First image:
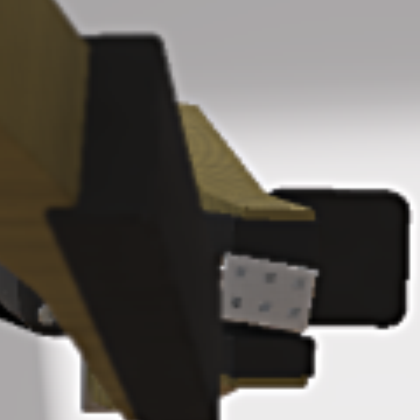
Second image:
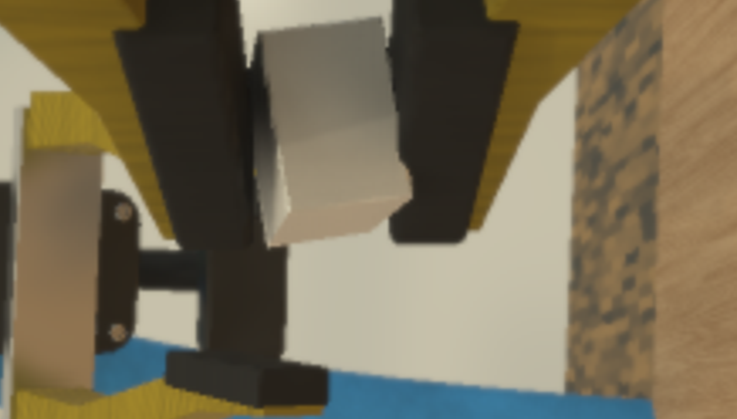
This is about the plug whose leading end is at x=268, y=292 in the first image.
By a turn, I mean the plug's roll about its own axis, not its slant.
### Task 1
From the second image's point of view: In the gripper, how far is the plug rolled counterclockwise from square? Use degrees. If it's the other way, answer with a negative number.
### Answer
8
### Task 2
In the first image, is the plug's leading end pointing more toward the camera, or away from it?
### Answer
Toward
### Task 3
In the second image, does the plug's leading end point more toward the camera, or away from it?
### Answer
Away
